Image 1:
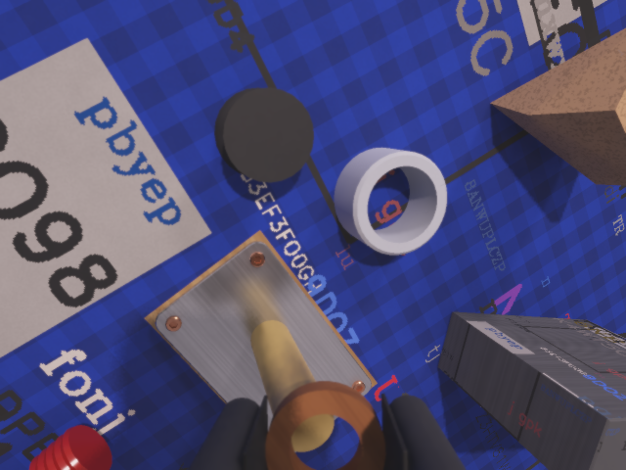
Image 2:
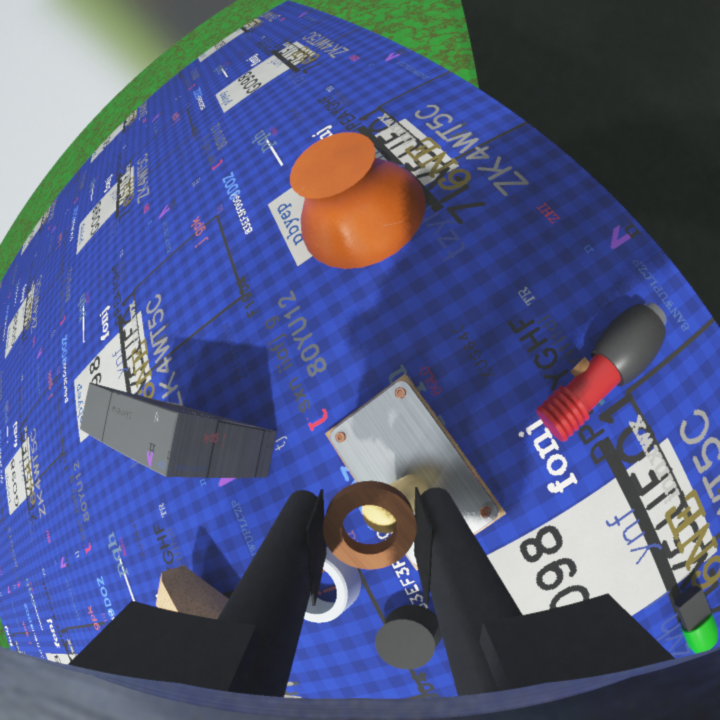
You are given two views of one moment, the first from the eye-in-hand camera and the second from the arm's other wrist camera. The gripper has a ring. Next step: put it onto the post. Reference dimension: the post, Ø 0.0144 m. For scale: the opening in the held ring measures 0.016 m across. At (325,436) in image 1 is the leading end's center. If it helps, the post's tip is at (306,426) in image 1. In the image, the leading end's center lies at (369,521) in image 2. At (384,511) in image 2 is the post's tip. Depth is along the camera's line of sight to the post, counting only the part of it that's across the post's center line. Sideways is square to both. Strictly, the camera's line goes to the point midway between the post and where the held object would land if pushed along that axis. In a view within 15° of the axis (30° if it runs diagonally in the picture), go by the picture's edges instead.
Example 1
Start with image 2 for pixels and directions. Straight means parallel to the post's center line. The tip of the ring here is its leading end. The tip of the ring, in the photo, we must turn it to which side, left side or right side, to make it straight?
right
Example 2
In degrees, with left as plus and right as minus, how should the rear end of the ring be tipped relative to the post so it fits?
+16°
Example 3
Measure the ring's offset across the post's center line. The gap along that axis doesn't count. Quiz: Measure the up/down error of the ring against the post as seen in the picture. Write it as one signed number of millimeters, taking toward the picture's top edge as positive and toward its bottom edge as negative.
-1.7 mm
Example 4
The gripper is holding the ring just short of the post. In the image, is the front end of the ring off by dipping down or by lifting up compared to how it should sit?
up
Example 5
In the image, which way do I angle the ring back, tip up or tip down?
Tip down
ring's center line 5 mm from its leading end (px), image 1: (325,447)
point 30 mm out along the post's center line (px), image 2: (353,534)
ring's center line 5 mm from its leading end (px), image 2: (369,528)
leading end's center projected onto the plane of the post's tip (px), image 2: (376,516)
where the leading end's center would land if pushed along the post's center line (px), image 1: (316,418)
